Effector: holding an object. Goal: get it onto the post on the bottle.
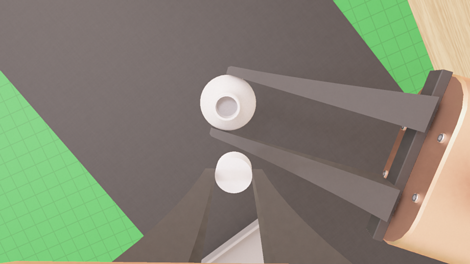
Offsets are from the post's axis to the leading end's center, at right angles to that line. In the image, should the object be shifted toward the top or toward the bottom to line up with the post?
Toward the top

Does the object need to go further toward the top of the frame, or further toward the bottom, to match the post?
Further toward the top
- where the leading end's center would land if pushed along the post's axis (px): (234,168)
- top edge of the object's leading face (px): (234,151)
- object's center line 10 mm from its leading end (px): (233,174)

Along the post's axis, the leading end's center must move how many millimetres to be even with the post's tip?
Hard to tell from nearly end-on: roughly 0 to 4 mm. A look from the side would settle it.
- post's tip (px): (226,107)

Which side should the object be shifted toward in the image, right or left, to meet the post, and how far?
Left, 4.1 mm

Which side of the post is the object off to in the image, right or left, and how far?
Right, 4.1 mm
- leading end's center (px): (234,168)

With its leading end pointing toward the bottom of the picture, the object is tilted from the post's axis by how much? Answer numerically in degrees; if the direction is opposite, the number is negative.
-1
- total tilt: 2°
